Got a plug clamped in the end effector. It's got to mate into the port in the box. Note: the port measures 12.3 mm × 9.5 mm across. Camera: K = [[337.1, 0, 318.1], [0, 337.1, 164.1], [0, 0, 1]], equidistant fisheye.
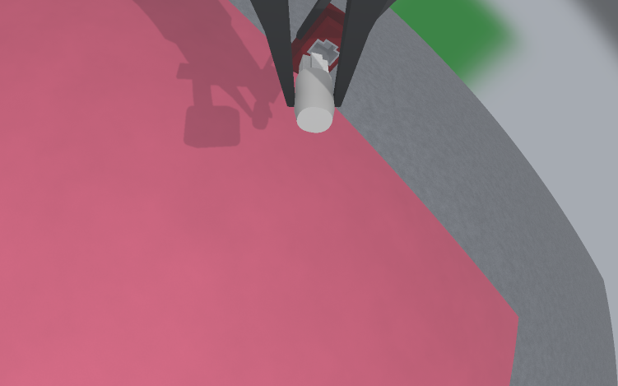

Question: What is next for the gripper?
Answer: Roll the plug 18.4 degrees clockwise, as seen from its back end. Shift the plug 5 mm to the right and 1 mm away from the viewer. Then push it straight in.
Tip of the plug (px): (313,63)
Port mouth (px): (323,52)
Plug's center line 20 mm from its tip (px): (313,88)
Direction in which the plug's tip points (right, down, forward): [-0.02, -0.75, 0.66]
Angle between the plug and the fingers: 63.6 degrees
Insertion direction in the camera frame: [-0.02, -0.75, 0.66]
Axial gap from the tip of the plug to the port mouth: 12 mm
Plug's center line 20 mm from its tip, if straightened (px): (313,88)
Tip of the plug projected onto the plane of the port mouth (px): (313,50)
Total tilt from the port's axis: 0.3 degrees
